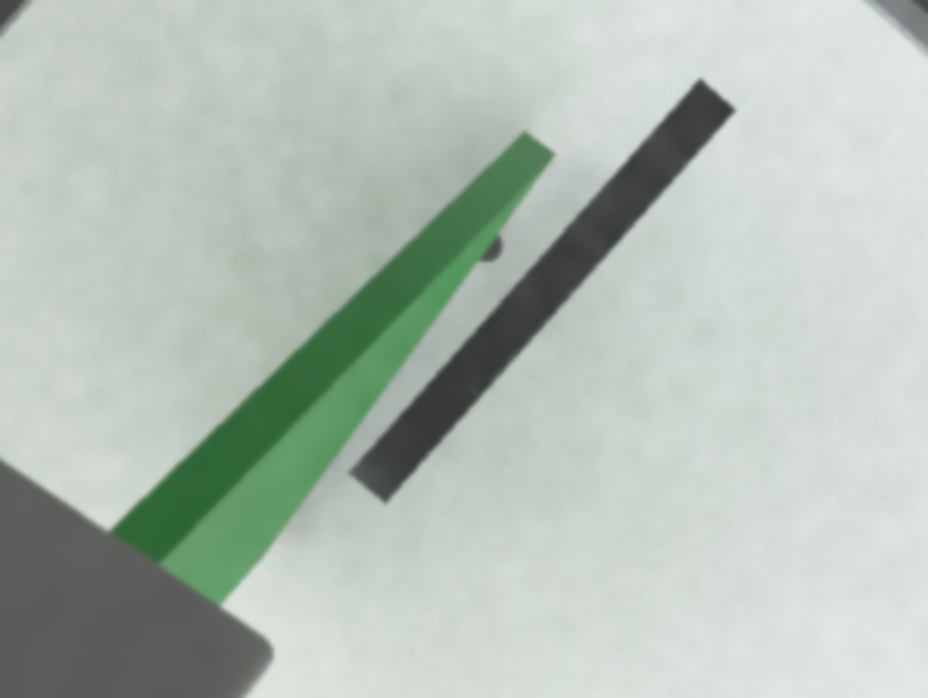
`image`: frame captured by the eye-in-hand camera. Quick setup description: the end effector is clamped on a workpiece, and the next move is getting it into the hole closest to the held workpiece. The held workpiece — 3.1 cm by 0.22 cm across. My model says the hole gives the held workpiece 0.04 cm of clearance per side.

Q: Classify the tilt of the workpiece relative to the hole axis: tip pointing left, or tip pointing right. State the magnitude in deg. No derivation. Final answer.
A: 6 deg right
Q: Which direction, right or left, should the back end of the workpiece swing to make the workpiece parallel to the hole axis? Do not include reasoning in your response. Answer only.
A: Right
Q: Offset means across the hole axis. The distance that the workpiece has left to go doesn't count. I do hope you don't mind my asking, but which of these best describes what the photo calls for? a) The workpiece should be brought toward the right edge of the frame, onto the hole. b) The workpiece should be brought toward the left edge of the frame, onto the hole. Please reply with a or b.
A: a
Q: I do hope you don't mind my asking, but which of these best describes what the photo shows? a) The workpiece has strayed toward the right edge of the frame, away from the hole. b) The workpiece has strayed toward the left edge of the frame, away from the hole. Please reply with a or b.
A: b
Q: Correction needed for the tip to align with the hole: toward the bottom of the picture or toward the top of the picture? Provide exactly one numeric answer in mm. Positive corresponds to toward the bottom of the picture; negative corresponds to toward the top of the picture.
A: -3
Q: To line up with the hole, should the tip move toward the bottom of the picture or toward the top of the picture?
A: Up
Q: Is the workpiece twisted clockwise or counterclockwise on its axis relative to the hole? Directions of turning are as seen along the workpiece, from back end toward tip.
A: Counterclockwise
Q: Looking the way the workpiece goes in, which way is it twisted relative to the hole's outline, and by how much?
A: Counterclockwise, 5°
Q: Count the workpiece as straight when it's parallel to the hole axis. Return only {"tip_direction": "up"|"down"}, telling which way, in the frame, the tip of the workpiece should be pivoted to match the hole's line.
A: {"tip_direction": "down"}
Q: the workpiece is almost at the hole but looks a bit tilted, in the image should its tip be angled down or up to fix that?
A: its tip should be angled down.
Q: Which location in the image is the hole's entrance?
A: x=542, y=291
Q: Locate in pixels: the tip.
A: x=391, y=347
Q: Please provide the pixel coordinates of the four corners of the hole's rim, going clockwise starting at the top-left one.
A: x=700, y=77, x=737, y=109, x=385, y=504, x=347, y=473
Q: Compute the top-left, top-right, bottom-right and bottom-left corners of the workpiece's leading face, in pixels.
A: x=525, y=129, x=557, y=152, x=263, y=556, x=232, y=535
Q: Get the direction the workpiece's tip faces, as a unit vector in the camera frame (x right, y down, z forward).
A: [0.00, -0.29, 0.96]
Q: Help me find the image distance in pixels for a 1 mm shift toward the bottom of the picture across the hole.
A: 16.7
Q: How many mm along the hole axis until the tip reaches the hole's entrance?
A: Unclear when looking along the axis: about 0 to 20 mm. A side view would help.
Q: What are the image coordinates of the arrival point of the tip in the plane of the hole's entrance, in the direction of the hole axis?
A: x=404, y=336
